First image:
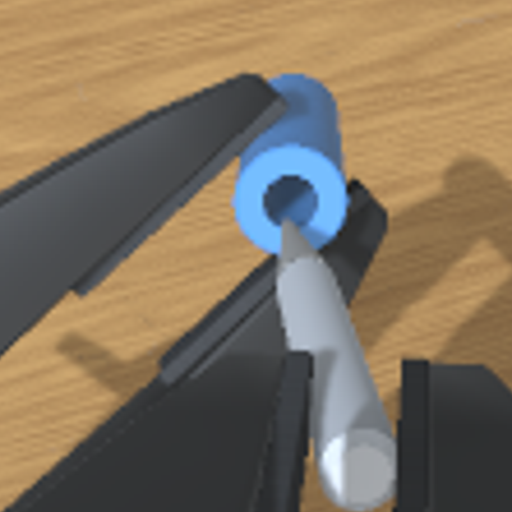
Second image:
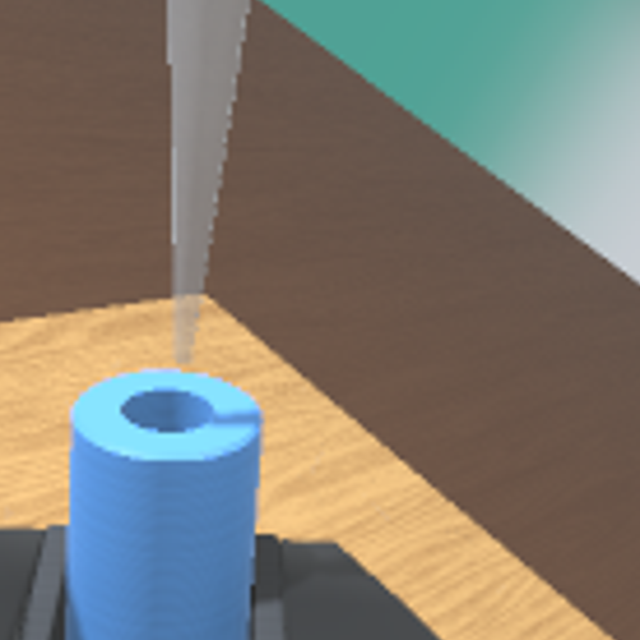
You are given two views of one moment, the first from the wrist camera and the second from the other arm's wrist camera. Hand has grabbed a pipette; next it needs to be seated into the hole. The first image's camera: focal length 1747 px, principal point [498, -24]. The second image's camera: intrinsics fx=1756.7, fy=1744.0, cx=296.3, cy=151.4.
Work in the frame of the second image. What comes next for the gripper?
Swing the pipette's tail end 4.5 degrees to the near side, pivoting on its tip. Move the pipette 0.9 mm left and 1.4 mm to the far side. Then push it straight in.
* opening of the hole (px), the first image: [290, 202]
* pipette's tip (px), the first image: [287, 223]
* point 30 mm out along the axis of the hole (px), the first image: [288, 264]
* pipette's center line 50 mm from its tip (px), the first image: [318, 327]
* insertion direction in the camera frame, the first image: [-0.11, -0.11, 0.99]
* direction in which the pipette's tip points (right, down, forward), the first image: [-0.18, -0.07, 0.98]
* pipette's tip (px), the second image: [182, 360]
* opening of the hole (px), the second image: [168, 410]
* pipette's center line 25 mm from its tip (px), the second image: [206, 37]
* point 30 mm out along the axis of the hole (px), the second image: [186, 37]
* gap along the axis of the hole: 5.0 mm
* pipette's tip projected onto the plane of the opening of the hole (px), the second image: [179, 419]
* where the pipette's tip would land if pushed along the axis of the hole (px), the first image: [287, 214]
